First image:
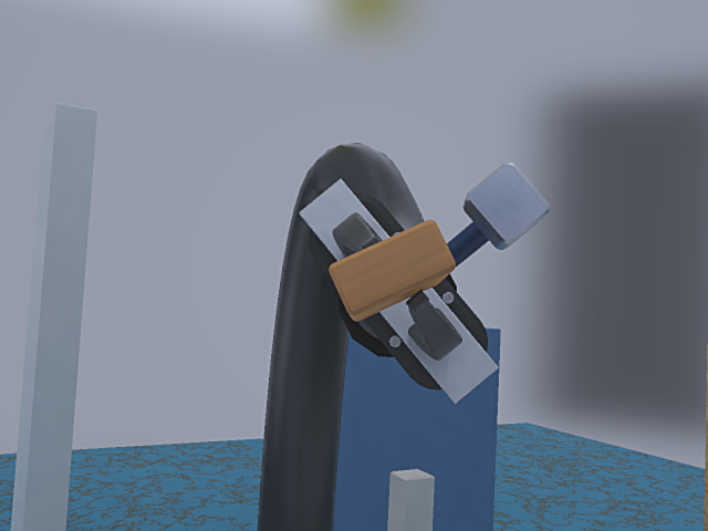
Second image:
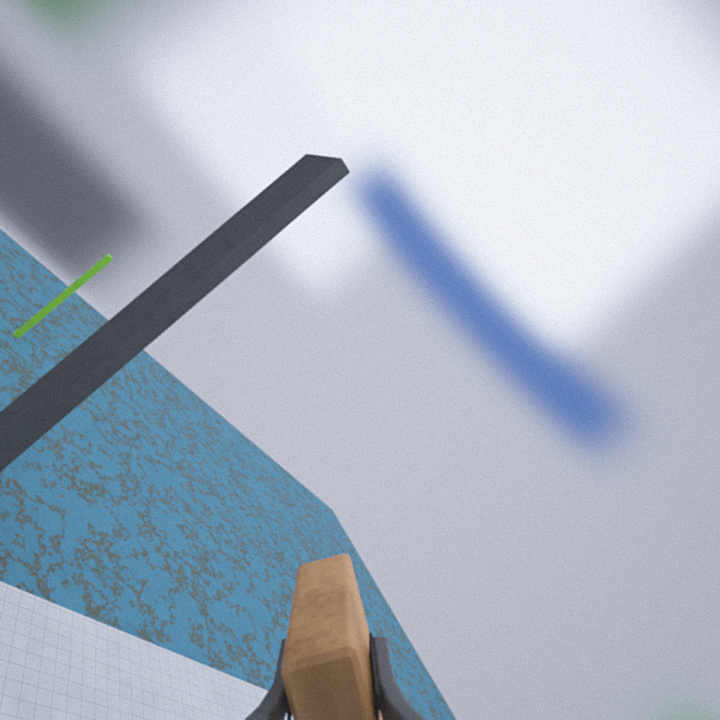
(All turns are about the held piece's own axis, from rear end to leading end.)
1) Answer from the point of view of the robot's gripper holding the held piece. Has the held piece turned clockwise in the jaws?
No
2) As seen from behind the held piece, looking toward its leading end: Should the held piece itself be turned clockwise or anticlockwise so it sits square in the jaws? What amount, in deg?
14.5° clockwise
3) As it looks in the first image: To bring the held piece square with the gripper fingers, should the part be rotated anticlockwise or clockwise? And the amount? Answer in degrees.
14.5° anticlockwise
